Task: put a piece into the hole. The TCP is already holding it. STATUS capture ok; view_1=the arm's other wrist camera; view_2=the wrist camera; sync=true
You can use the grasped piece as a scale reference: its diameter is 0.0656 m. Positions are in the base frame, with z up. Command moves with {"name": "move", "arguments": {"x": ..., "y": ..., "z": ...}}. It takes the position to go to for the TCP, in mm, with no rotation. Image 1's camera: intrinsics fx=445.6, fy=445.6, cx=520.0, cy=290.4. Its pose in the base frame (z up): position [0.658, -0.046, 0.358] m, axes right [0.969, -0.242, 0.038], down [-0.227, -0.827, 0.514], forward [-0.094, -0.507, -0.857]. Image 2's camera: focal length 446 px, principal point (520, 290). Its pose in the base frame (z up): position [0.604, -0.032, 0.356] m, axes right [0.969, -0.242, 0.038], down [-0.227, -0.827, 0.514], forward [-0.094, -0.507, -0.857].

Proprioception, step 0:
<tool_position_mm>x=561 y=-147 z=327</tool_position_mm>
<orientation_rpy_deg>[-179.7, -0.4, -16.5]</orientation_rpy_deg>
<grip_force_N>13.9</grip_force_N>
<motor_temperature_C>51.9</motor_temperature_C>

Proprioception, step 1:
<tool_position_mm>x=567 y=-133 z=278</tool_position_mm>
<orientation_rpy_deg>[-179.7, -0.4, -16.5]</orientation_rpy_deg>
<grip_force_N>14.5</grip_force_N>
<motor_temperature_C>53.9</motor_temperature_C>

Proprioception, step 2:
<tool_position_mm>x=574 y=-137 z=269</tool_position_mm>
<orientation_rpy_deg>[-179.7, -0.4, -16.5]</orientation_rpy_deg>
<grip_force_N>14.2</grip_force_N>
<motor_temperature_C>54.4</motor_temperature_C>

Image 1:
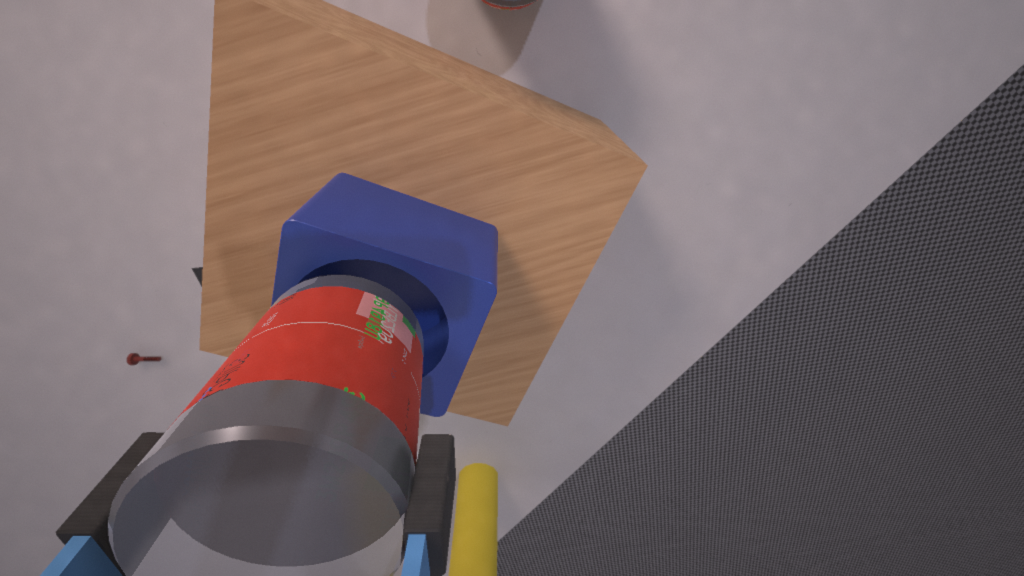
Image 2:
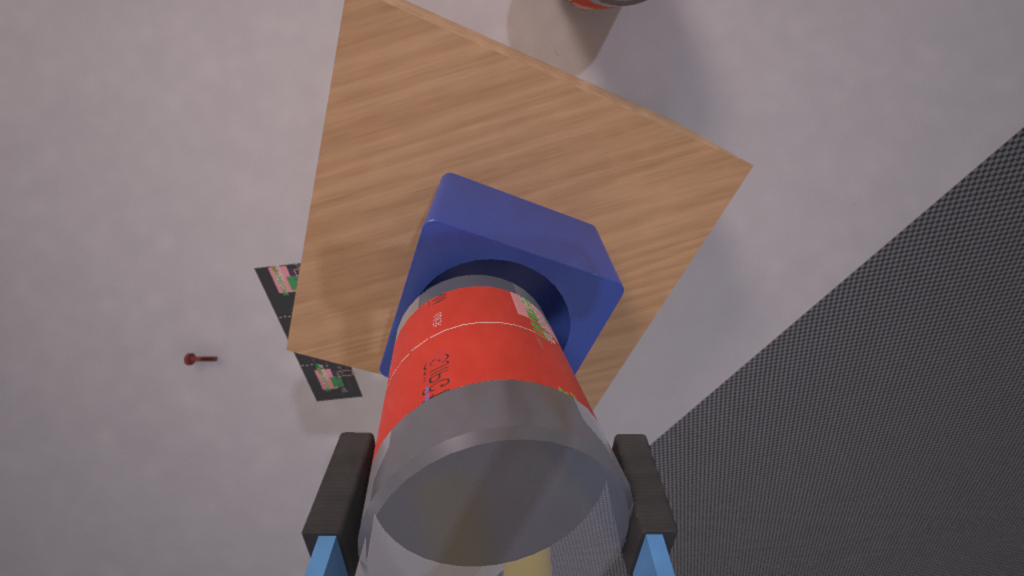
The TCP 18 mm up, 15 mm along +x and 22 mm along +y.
{"name": "move", "arguments": {"x": 589, "y": -115, "z": 287}}
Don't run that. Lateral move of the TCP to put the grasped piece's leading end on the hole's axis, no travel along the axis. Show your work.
Now at x=574 y=-137 z=269
Move by x=7 y=-2 z=0
x: 574 + 7 = 581
y: -137 - 2 = -139
z: 269 + 0 = 269
Answer: {"name": "move", "arguments": {"x": 581, "y": -139, "z": 269}}
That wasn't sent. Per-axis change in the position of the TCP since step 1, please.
x=7 y=-4 z=-9
